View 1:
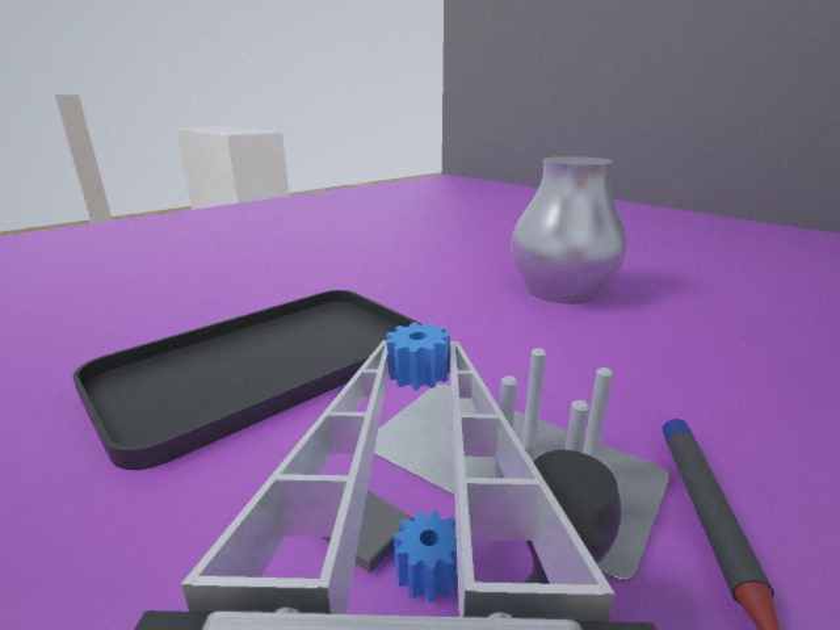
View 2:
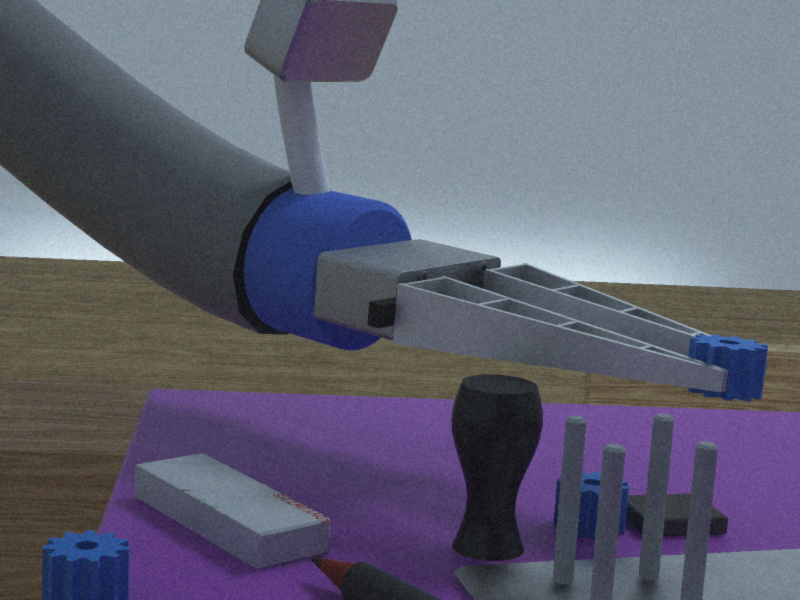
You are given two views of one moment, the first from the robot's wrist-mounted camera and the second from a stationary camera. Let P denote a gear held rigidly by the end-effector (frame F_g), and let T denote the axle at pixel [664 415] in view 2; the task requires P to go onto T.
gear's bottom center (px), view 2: [723, 391]
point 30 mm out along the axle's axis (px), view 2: [673, 316]
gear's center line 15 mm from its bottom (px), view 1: [417, 338]
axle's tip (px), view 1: [509, 378]

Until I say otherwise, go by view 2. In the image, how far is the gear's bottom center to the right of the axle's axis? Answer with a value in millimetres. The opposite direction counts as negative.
16.8
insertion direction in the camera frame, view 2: [-0.06, 0.98, 0.20]
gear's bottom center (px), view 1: [419, 373]
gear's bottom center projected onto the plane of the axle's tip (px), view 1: [419, 376]
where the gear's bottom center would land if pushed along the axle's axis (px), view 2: [722, 396]

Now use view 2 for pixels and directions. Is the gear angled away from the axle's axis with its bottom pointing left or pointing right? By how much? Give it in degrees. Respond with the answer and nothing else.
left, 1°
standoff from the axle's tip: 1.6 mm
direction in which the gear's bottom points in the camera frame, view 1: [0.04, 0.91, 0.41]

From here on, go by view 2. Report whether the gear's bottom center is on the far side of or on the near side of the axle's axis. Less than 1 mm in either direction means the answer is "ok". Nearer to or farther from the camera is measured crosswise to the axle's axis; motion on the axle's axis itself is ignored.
far side
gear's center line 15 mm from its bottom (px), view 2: [729, 344]

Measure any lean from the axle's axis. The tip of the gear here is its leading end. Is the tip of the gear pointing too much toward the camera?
Yes
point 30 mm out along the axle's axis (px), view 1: [515, 306]
